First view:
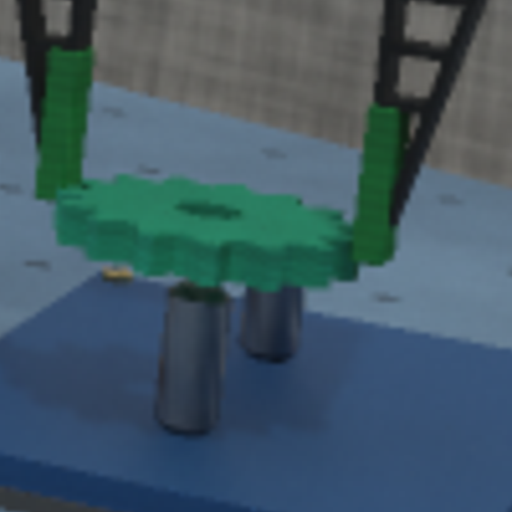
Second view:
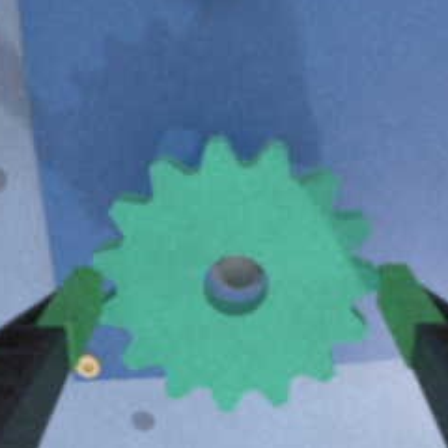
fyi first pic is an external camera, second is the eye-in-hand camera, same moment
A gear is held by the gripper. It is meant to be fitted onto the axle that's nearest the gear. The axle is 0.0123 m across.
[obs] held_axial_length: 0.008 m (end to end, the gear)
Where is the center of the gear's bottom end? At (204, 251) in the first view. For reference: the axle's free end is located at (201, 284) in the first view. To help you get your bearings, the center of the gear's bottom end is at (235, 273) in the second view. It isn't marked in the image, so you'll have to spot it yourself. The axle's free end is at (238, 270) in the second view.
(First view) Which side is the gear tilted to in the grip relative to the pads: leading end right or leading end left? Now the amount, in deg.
Can't tell exactly from this view: probably between 11 degrees left and 19 degrees right. I'd look again from closer, or from another side.

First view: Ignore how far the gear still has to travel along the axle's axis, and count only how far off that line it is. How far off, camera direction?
2 mm too far from the camera.

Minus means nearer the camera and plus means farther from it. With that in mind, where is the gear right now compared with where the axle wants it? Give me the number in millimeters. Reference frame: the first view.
+2 mm
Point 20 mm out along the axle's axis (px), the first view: (213, 181)
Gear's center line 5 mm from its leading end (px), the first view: (207, 225)
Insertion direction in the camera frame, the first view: [-0.09, 0.99, 0.12]
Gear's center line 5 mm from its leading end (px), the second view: (235, 281)
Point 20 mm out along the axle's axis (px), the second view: (238, 304)
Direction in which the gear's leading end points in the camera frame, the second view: [-0.01, -0.29, 0.96]
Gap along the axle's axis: 6 mm
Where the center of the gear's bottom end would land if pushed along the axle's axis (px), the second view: (235, 263)
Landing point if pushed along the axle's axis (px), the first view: (201, 282)
